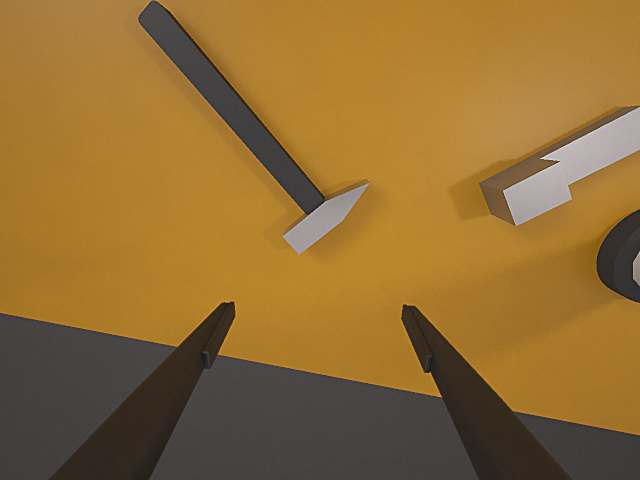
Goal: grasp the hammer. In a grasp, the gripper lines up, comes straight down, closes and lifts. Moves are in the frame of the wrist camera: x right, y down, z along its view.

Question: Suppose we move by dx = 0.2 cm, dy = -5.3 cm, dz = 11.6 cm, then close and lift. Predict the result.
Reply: The fingers miss it, and close on air.

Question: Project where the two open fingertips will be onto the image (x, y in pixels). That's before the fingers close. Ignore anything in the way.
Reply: (280, 205) and (362, 207)
